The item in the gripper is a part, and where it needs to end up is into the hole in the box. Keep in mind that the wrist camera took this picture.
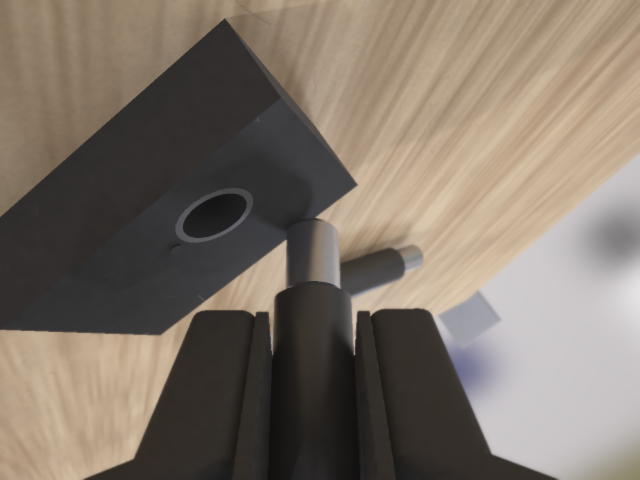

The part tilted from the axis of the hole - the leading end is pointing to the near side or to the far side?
far side

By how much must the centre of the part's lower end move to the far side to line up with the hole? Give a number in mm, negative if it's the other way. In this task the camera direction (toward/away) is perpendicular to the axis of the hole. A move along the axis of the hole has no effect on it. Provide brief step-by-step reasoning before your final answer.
Leading end at (312, 227), hole at (215, 216)
Gap along the axis ≈ 1.8 mm
Pushed straight in, it lands at (307, 219)
Its miss has a component of 49.6 px to the far side
Scale that way ≈ 2.82 px/mm
Offset = 49.6 / 2.82 = 17.6 mm
Answer: -17.6

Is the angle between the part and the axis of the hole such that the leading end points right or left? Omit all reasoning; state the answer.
right
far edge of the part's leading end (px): (315, 235)
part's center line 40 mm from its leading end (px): (314, 473)
